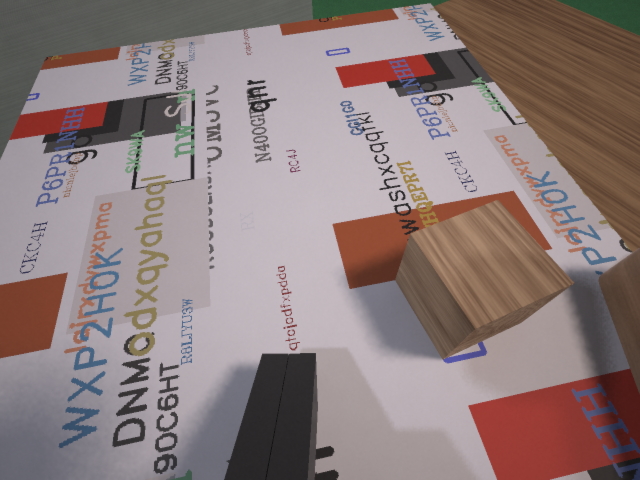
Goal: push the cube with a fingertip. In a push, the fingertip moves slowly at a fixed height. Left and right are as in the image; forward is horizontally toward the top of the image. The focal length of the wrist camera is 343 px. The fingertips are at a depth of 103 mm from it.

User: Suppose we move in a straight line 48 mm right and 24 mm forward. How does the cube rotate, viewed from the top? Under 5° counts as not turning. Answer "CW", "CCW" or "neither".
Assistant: neither

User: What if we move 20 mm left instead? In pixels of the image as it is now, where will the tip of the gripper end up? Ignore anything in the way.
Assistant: (224, 380)
